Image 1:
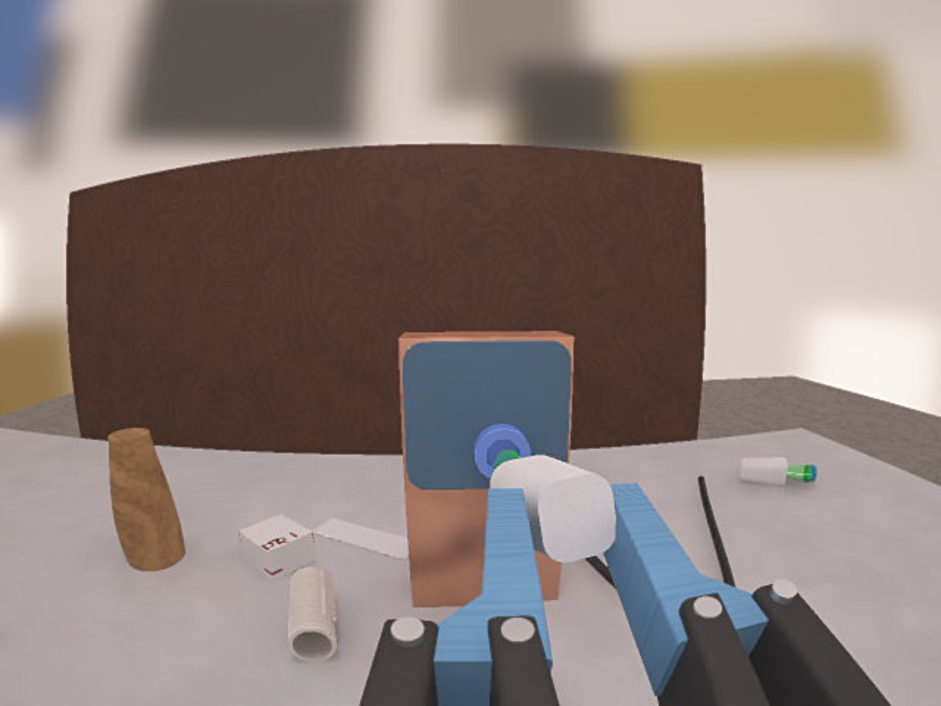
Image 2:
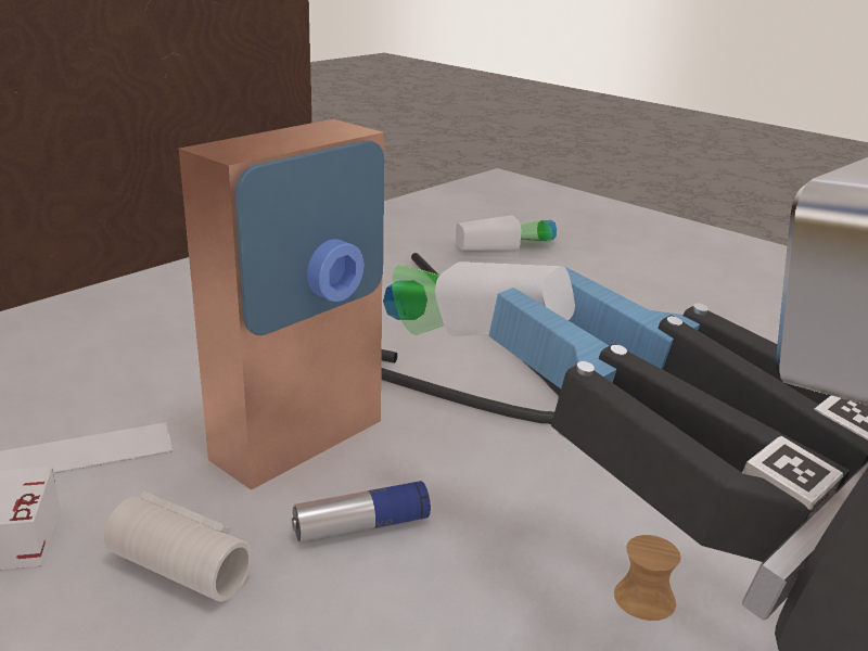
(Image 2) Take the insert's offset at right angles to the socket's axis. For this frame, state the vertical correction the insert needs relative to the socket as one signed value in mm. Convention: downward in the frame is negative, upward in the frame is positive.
+1.8 mm
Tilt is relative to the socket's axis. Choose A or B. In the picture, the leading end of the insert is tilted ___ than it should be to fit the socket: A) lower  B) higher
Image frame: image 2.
A
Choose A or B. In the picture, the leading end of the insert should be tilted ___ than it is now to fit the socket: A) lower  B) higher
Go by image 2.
B
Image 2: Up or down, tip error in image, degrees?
Down 17.3°
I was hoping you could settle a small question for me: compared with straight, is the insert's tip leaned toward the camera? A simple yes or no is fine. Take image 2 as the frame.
No
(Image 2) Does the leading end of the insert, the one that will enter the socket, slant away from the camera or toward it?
away
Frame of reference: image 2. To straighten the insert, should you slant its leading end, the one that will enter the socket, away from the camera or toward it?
toward
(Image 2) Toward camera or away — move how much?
1.2 mm away from the camera.
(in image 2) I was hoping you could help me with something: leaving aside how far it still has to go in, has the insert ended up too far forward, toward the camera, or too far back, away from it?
forward
